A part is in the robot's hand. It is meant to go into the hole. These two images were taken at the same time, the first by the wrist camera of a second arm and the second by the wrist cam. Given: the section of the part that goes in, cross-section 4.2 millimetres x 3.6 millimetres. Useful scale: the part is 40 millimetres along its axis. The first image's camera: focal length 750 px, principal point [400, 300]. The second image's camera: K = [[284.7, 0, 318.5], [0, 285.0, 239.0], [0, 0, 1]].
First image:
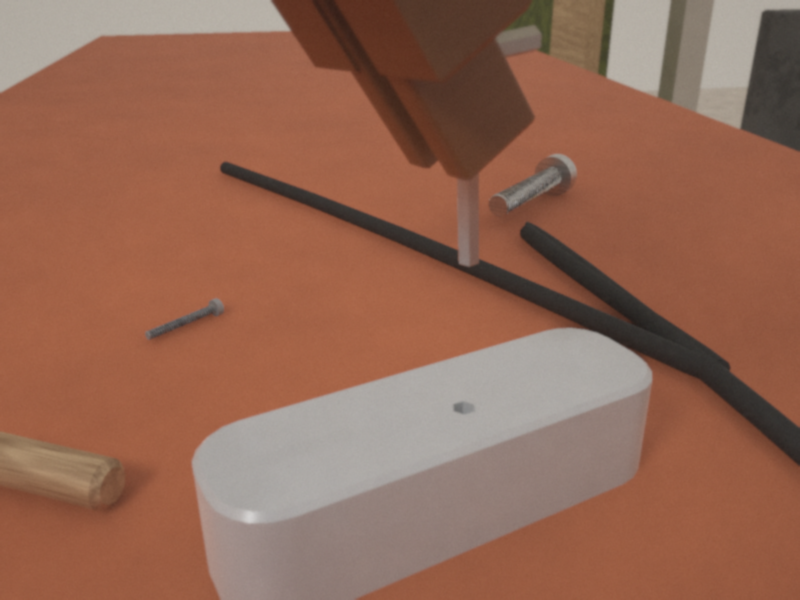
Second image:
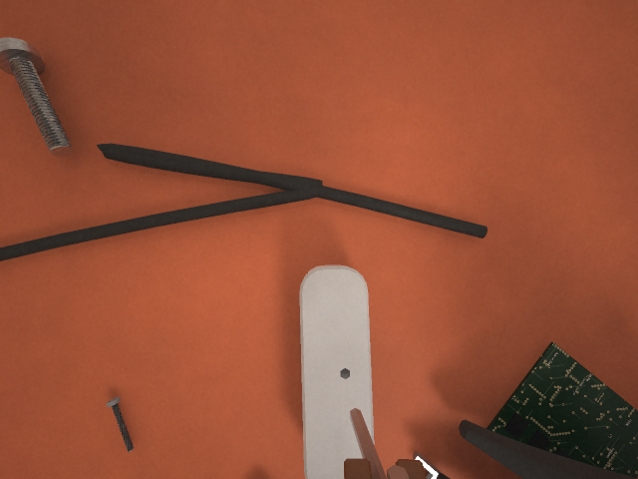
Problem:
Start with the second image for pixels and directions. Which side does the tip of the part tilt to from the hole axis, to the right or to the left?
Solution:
Left
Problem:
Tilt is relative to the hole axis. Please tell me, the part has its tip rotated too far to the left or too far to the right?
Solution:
Too far to the left.
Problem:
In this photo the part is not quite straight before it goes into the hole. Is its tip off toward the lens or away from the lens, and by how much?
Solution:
Toward the lens, 7°
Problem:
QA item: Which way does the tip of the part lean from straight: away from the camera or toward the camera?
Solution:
The tip leans 7° toward the camera.
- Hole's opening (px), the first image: [463, 407]
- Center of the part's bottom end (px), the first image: [468, 261]
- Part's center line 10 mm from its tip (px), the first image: [468, 212]
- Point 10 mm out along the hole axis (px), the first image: [465, 365]
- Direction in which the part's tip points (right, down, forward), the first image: [0.06, 0.84, 0.55]
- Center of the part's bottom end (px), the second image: [355, 413]
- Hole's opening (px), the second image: [345, 373]
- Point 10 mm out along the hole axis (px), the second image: [347, 383]
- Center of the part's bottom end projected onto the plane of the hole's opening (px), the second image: [345, 373]
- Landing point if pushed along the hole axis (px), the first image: [463, 407]
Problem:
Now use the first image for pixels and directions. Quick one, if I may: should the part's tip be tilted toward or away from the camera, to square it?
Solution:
Toward
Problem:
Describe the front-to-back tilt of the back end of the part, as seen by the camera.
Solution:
Leaning toward the camera
